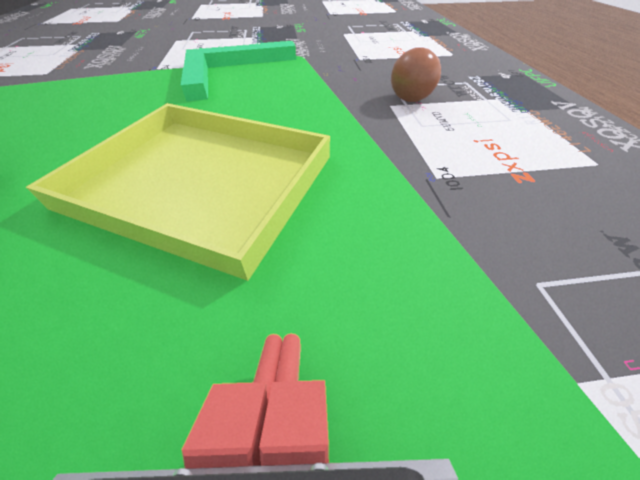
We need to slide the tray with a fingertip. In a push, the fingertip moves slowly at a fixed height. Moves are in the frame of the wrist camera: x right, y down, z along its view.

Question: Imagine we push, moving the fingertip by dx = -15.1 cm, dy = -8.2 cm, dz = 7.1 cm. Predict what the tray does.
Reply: It slides, and turns clockwise by about 10° (seen from above).

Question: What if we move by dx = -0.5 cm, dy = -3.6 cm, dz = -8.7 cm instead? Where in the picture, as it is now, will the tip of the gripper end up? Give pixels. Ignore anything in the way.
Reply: (202, 324)

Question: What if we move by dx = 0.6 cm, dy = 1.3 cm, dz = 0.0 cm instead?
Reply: (294, 370)

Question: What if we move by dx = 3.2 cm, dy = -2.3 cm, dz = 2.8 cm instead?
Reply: (342, 289)

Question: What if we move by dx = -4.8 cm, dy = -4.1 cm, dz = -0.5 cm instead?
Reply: (183, 263)

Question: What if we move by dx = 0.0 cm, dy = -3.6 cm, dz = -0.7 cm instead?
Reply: (280, 275)
